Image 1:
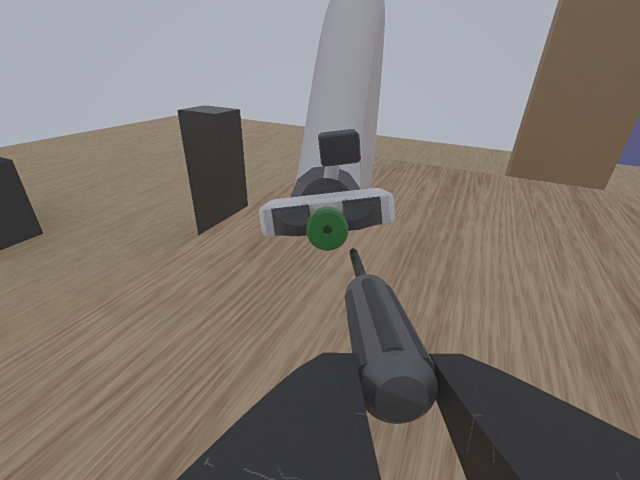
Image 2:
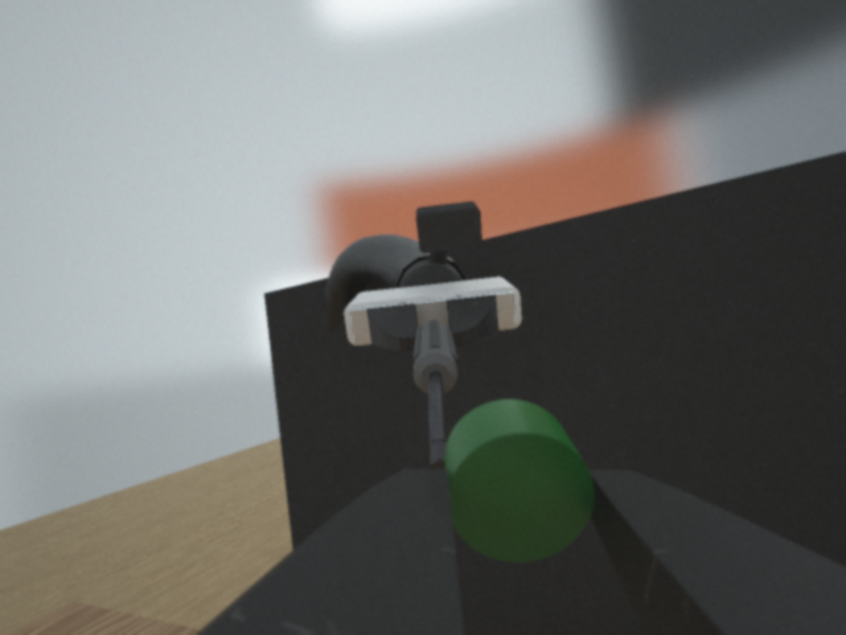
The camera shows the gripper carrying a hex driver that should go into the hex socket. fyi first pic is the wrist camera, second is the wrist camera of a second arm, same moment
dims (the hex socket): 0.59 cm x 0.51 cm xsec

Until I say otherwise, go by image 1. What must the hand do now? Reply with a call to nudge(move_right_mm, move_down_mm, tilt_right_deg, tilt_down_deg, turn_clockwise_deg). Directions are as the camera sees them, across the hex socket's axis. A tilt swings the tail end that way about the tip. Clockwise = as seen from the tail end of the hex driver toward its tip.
nudge(-14.6, -10.2, 0, 0, -7)
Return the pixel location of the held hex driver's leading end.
[353, 252]
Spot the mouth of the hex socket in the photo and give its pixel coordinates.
[327, 230]
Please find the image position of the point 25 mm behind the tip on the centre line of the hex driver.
[357, 264]
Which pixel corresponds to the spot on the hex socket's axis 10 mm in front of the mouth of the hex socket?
[327, 233]
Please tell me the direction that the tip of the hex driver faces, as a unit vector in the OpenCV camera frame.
[0.01, -0.22, 0.98]
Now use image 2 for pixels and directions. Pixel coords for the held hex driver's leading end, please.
[439, 468]
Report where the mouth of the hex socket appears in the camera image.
[505, 451]
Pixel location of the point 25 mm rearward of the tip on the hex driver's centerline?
[437, 422]
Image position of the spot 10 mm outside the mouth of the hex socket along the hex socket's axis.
[497, 429]
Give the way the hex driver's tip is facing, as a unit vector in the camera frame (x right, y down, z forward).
[-0.01, 0.22, -0.97]
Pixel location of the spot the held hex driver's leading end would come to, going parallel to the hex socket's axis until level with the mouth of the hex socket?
[441, 500]
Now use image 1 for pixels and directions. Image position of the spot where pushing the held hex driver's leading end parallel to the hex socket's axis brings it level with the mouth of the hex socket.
[351, 246]
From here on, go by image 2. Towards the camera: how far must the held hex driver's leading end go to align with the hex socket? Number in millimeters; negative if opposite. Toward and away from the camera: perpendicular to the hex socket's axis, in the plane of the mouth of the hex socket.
+9.2
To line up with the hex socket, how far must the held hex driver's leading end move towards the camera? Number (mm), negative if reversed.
+9.2
